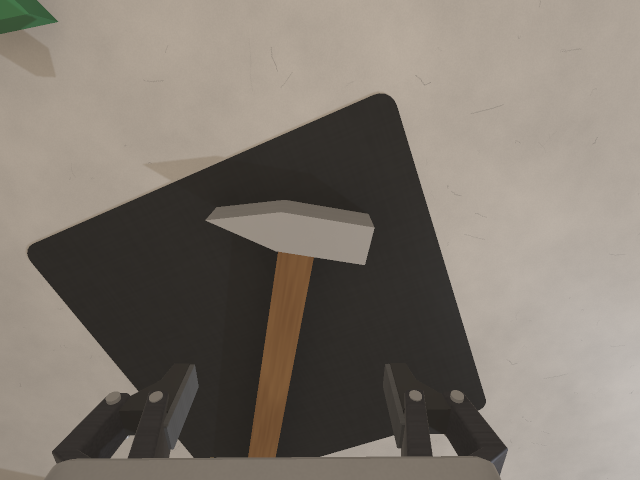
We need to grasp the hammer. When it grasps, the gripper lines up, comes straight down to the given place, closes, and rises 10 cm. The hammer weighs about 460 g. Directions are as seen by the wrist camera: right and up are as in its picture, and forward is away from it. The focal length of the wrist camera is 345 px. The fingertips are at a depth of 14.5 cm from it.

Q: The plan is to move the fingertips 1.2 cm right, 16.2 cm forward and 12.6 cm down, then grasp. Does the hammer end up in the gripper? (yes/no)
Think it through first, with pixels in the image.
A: Open fingertips: [276, 446] and [363, 445]
Their height above the table: 0.8 cm
Way in: a finger hits the hammer at [273, 453].
Answer: no

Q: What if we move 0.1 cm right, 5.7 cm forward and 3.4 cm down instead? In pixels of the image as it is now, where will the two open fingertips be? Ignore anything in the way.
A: [233, 395] and [367, 394]

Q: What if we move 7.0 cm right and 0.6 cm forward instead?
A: [362, 369] and [539, 369]

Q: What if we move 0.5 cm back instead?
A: [193, 379] and [385, 378]

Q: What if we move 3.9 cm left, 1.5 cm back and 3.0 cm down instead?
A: [79, 471] and [288, 470]

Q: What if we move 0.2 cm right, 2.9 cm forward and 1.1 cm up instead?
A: [221, 331] and [375, 330]

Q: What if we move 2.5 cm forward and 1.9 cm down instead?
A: [215, 394] and [374, 394]

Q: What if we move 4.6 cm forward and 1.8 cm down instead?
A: [227, 374] and [368, 374]
